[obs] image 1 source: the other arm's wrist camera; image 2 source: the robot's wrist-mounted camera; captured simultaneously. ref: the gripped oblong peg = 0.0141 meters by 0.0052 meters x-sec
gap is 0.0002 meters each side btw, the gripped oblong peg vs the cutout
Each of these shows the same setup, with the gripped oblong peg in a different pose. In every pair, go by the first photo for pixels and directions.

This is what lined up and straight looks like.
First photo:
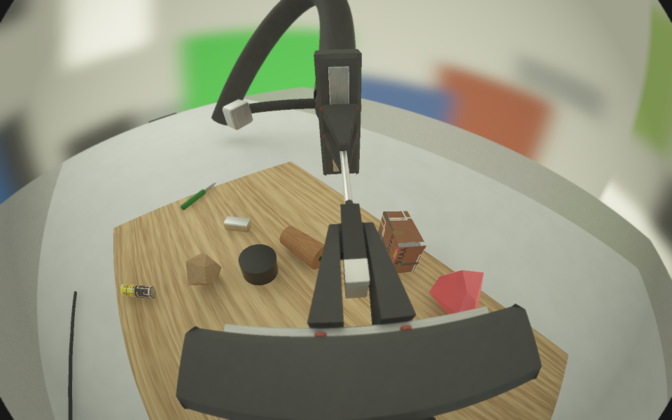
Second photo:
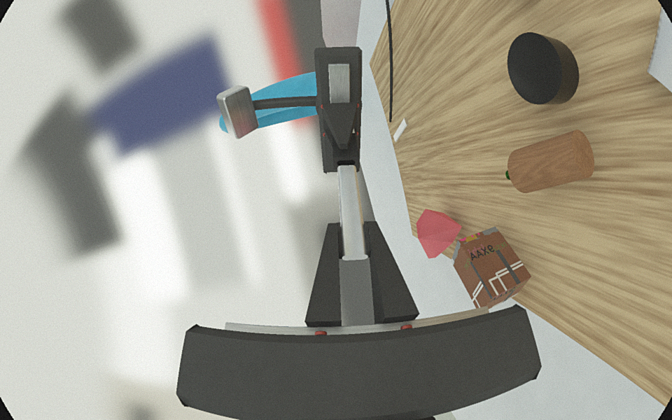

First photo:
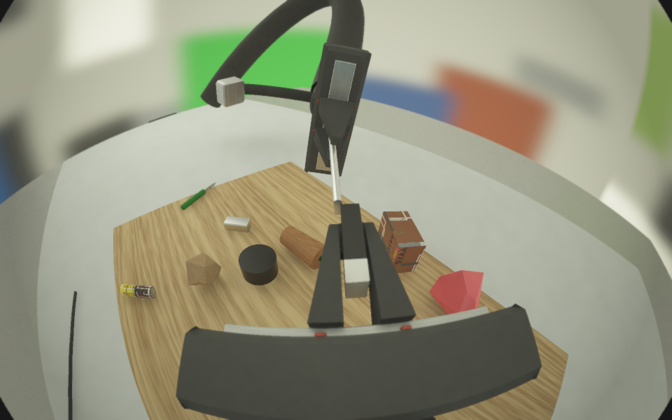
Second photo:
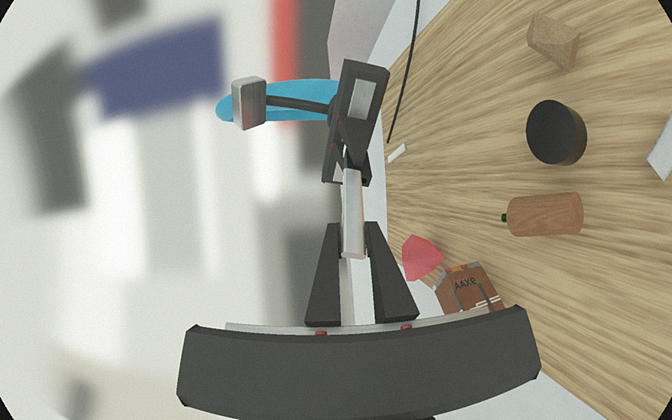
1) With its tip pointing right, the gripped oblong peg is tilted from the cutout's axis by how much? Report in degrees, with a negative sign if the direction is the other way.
1
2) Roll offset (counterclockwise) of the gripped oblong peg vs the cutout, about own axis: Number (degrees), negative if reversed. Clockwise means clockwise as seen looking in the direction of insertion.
-1
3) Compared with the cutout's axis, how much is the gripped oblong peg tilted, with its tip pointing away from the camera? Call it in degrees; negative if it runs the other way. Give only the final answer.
2
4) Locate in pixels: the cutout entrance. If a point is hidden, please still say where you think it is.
(349, 214)
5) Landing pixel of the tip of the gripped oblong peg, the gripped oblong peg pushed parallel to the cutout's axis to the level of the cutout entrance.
(338, 208)

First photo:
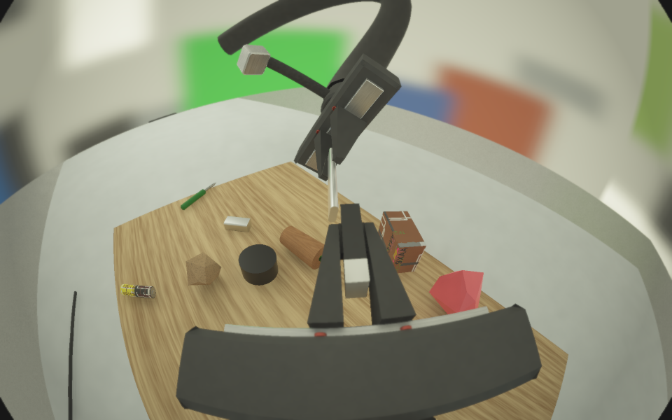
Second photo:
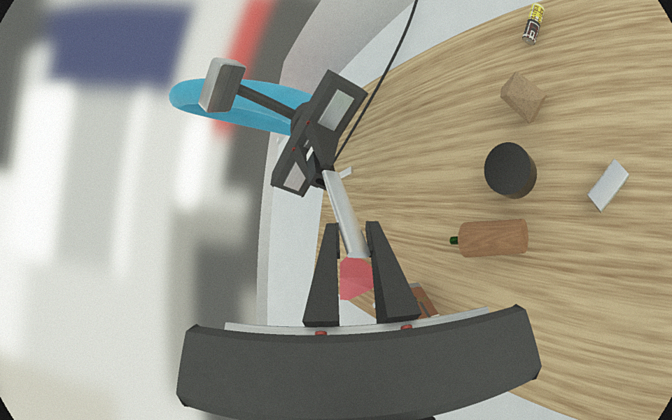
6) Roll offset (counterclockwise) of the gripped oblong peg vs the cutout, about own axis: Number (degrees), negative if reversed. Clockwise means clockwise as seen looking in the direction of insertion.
12
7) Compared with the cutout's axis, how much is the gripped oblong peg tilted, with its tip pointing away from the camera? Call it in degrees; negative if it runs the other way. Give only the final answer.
-5
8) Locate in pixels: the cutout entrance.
(349, 214)
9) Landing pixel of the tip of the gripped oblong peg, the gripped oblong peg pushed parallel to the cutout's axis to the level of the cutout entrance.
(333, 215)

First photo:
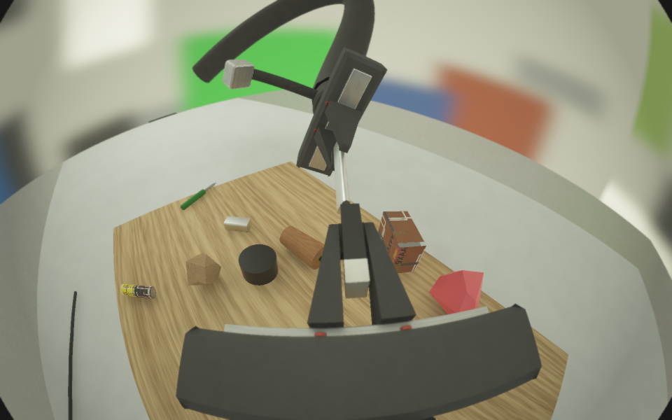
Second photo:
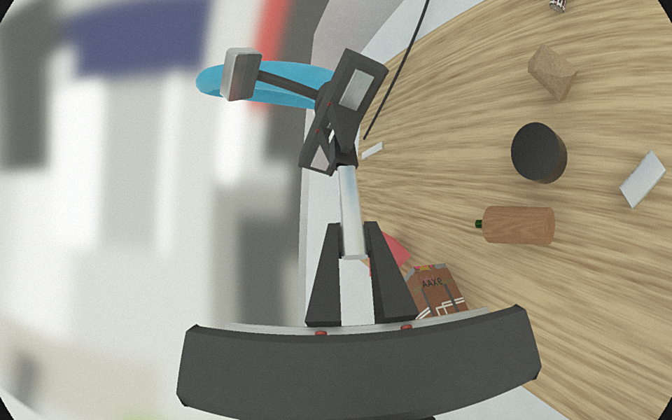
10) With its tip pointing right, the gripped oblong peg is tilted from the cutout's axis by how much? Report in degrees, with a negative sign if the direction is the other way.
0
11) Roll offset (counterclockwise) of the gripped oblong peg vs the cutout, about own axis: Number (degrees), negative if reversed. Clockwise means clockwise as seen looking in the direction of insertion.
25
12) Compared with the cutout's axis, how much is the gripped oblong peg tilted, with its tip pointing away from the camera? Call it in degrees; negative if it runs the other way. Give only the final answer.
0
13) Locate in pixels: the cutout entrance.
(349, 214)
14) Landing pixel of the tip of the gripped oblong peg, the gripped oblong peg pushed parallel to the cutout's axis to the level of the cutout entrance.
(343, 215)

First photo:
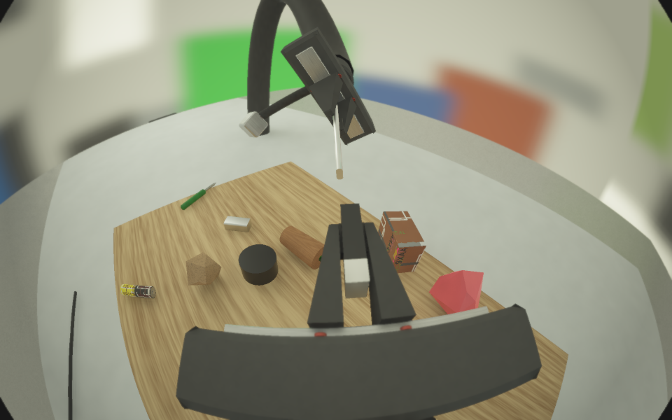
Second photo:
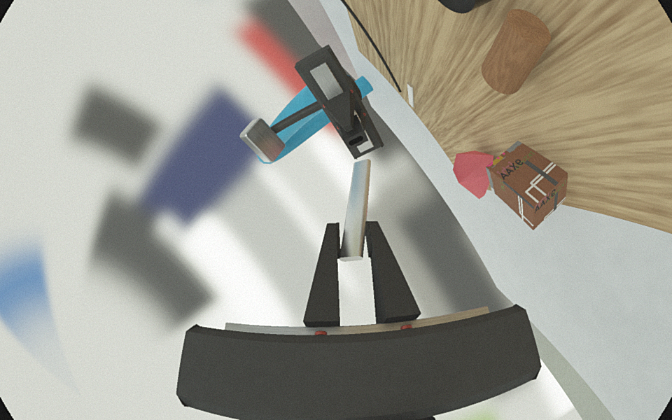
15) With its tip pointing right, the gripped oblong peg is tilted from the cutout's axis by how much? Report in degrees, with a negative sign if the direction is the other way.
-1
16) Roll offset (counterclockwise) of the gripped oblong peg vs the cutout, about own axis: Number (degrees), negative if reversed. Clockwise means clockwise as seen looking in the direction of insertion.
-2
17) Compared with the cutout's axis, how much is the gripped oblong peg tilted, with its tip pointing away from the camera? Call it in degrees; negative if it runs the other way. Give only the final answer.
15
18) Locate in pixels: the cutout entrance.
(349, 214)
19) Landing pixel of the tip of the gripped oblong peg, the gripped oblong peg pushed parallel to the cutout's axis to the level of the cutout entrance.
(342, 215)
